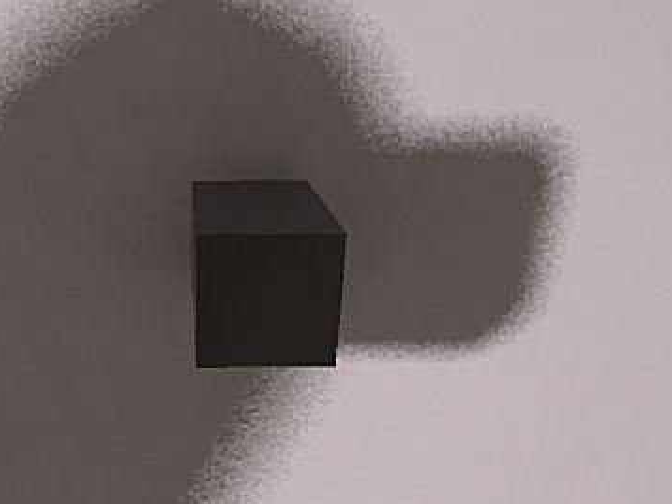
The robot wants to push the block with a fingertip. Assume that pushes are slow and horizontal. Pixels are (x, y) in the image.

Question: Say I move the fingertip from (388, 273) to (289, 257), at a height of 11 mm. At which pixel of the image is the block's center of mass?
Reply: (256, 265)

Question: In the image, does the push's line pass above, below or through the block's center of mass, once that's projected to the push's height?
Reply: Through it

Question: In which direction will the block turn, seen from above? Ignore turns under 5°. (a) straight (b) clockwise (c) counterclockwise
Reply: a
